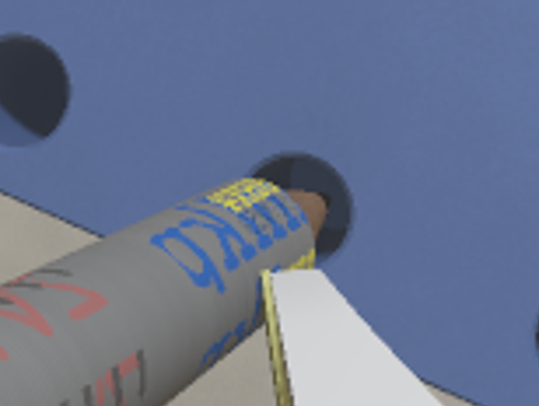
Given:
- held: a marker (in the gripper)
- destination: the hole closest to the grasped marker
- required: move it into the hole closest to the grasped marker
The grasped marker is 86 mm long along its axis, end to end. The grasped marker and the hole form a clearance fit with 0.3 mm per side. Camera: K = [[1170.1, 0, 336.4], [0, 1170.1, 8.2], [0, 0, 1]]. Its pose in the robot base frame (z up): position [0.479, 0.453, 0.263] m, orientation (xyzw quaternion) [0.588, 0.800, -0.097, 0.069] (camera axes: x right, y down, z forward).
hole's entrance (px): x=293, y=213
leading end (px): x=326, y=199
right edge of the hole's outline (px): x=349, y=214
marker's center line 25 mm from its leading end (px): x=246, y=248

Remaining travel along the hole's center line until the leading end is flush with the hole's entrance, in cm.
Unclear when looking along the axis: about 0.30 to 1.90 cm. A look from the side would help.
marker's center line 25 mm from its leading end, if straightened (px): x=287, y=230
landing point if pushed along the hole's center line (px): x=334, y=192

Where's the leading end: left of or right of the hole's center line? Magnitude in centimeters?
0.52 cm right

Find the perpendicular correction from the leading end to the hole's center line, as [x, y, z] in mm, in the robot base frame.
[4.2, -4.2, 0.3]

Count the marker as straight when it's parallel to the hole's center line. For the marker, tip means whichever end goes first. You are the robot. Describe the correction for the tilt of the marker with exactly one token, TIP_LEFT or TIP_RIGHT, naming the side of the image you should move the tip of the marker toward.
TIP_LEFT

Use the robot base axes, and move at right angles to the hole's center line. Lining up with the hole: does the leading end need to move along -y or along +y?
-y

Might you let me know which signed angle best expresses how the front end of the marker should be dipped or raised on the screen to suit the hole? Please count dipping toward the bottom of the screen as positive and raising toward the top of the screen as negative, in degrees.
+4.4°

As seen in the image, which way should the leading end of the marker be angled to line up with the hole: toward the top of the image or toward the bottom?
bottom

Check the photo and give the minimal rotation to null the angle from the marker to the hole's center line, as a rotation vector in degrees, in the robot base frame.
[-8, -7, 1]

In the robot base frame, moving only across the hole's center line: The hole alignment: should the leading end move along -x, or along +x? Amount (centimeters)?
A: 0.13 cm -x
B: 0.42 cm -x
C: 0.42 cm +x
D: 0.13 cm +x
C

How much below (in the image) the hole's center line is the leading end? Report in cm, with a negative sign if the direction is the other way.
-0.27

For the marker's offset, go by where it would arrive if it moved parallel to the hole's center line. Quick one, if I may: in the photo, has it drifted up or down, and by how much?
Up, 2.7 mm

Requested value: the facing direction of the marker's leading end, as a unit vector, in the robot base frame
[-0.13, 0.04, -0.99]
